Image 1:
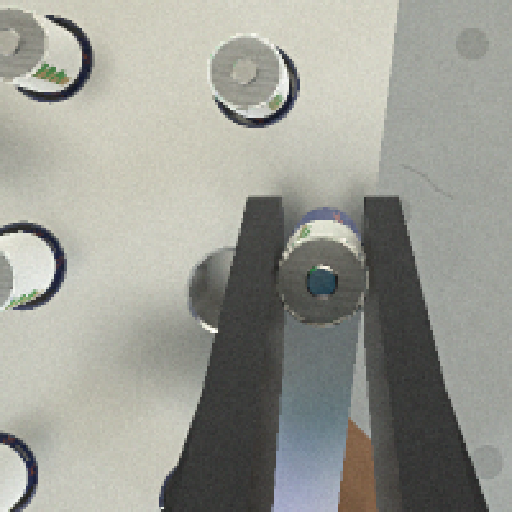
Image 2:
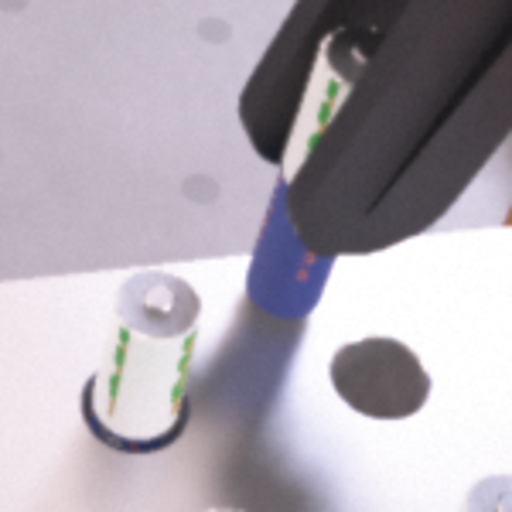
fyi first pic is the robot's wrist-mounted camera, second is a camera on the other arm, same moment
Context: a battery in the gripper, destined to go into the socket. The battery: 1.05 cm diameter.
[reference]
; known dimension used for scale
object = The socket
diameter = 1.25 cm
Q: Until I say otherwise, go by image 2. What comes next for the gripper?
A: Shift the battery 15.2 mm right and 6.8 mm toward the camera. Then slide it straight in.
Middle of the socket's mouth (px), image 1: [229, 291]
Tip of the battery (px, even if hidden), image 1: [326, 242]
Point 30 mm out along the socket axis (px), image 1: [209, 317]
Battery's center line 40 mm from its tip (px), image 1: [322, 276]
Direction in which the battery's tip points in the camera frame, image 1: [0.00, 0.01, 1.00]
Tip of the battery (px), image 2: [283, 287]
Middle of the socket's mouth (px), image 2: [380, 375]
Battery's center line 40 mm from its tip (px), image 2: [358, 81]
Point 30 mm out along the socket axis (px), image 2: [436, 230]
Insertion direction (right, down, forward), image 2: [-0.13, 0.68, 0.72]
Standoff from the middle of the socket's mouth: 1.8 mm
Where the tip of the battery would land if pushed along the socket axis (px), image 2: [281, 295]
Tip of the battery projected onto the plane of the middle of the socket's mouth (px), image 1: [326, 241]
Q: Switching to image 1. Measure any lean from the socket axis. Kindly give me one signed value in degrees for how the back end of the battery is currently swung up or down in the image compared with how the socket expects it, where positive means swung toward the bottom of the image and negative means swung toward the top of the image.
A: +2°
